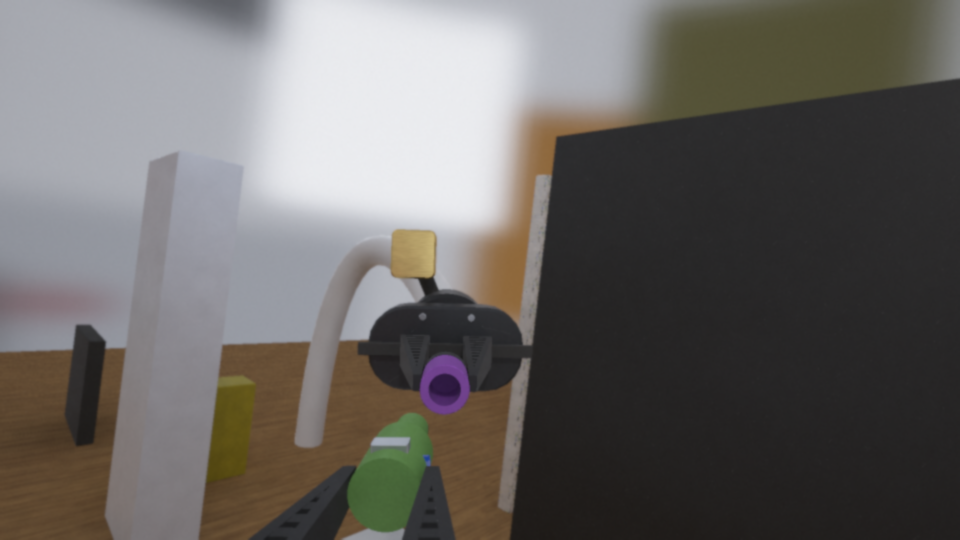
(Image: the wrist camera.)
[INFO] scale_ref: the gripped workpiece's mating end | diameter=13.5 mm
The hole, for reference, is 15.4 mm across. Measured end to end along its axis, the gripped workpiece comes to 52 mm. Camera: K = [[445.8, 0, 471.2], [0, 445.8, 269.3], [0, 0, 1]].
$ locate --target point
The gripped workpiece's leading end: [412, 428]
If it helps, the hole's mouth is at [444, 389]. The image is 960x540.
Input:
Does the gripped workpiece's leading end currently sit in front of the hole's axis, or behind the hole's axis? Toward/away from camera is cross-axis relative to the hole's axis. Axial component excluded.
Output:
Behind
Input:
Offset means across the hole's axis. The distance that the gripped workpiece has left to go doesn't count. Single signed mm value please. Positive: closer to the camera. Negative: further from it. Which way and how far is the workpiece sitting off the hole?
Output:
-9.9
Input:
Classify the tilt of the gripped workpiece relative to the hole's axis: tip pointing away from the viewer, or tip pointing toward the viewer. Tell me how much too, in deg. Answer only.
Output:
1 degree toward
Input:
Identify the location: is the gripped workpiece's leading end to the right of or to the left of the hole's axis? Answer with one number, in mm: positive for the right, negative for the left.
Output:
-11.7
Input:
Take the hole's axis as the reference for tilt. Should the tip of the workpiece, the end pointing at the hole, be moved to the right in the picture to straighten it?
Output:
No
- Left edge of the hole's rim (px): [428, 387]
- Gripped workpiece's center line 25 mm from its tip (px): [401, 455]
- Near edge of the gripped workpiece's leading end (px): [414, 413]
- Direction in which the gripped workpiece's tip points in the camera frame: [0.02, -0.02, 1.00]
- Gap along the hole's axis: 27.2 mm
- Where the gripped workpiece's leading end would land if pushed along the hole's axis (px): [417, 407]
